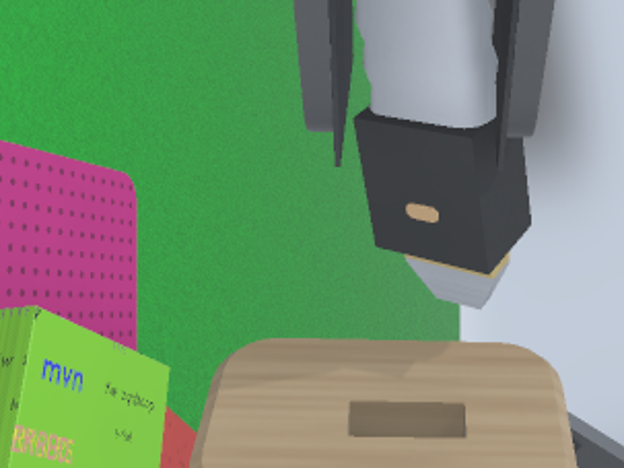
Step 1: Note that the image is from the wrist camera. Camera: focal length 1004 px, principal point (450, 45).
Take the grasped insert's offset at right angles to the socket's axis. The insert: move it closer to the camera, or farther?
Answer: Closer
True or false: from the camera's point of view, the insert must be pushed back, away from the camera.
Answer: False
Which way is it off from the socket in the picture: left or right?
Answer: Right
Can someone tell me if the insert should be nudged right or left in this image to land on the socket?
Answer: It should be nudged left.
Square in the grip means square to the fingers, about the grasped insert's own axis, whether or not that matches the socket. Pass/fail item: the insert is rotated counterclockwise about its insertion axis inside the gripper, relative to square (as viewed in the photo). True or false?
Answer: False
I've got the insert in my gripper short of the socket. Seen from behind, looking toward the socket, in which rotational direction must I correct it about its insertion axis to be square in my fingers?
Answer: Counter-clockwise
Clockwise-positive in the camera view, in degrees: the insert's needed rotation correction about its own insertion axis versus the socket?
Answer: -32°
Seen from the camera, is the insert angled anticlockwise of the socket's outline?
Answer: No
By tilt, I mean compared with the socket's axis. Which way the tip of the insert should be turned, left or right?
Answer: It should be turned to the left.
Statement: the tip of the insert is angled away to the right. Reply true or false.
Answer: true
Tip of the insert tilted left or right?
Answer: Right
